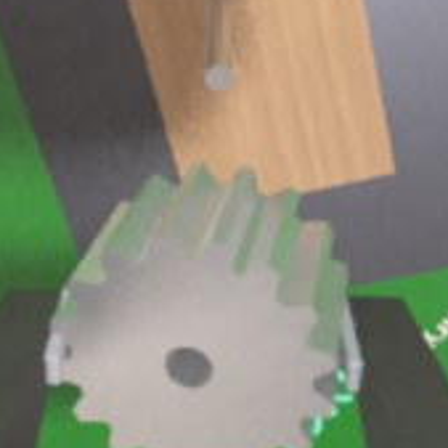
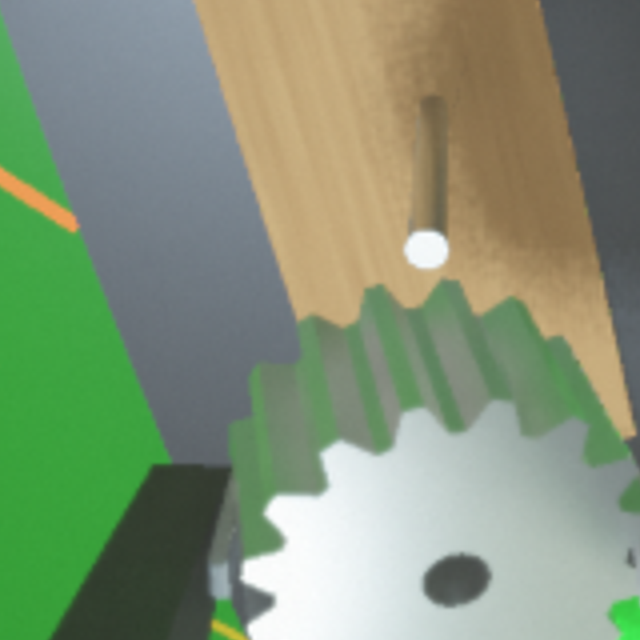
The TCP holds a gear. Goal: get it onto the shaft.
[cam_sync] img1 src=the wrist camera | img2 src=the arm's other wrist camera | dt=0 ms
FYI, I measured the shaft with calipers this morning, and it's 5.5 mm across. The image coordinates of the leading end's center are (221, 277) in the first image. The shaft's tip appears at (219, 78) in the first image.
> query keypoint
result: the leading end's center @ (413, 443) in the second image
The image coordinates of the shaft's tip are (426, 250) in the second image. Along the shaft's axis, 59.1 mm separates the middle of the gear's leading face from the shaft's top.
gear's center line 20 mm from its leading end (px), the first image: (188, 366)
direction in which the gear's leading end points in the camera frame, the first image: [0.21, -0.37, 0.90]
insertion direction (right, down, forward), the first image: [0.02, -0.41, 0.91]
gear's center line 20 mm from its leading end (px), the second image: (456, 579)
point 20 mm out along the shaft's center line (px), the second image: (423, 317)
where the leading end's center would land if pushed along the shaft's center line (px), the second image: (425, 202)
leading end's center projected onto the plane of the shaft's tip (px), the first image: (219, 111)
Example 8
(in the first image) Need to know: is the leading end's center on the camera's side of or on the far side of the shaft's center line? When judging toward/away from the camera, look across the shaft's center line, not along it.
far side
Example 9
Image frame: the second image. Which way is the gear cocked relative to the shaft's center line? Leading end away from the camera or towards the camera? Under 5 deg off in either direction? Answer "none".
none
